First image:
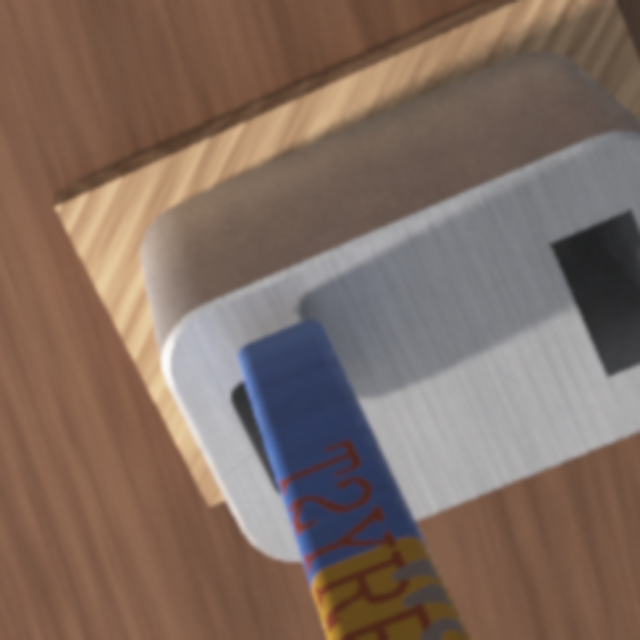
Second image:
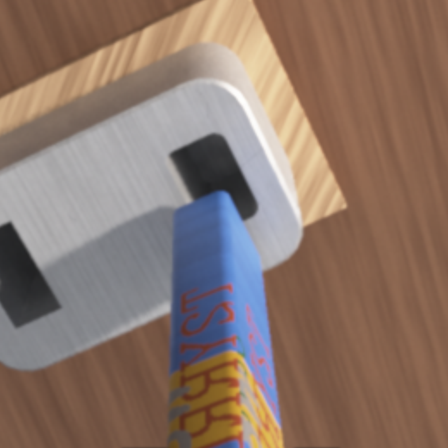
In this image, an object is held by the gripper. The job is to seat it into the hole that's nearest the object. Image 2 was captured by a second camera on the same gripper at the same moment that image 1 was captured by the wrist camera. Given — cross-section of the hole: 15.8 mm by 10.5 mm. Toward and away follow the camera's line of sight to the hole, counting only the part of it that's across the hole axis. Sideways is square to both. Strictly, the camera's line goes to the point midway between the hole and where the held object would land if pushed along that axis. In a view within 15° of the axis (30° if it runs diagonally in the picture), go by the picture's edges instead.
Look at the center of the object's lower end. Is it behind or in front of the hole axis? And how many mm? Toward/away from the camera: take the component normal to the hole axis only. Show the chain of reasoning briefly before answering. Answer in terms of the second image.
The second image: tip at (216, 235), hole at (212, 184)
The first image: tip at (301, 389), hole at (297, 428)
Let g be the gap along the axis, d the offset away from the second image's camera, and s the offset to the right in the second image
s ≈ 0.6 mm
In the second image it looks 8.1 mm out along the axis: 0.32 g + 0.95 d - 0.01 s = 8.1
In the first image it looks -3.6 mm out along the axis: 0.52 g - 0.8 d - 0.28 s = -3.6
Solving: g = 4.3 mm, d = 7.1 mm
So: 7.1 mm behind

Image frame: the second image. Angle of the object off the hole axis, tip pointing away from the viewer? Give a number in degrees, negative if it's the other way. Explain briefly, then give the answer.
Tip at (216, 235)
50 mm back along its center line: (226, 424)
If it were straight, that would be at (218, 390)
The difference has a component of 34.4 px away from the viewer
At about 7.31 px/mm, that's 34.4 / 7.31 = 4.7 mm
Its tail end leans asin(4.7 / 50) = 5° that way, so its tip points toward the viewer
So: -5

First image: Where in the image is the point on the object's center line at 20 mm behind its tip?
(336, 476)

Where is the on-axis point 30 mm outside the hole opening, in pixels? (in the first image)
(355, 596)

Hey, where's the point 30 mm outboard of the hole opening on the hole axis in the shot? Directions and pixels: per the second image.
(212, 256)

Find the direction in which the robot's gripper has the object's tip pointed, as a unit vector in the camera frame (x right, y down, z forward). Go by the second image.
[-0.03, -0.46, 0.89]

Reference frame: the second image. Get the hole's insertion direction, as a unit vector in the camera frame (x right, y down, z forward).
[-0.02, -0.37, 0.93]

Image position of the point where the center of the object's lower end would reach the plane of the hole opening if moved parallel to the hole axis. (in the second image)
(216, 225)

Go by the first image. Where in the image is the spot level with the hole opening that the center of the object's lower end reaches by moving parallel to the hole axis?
(294, 370)
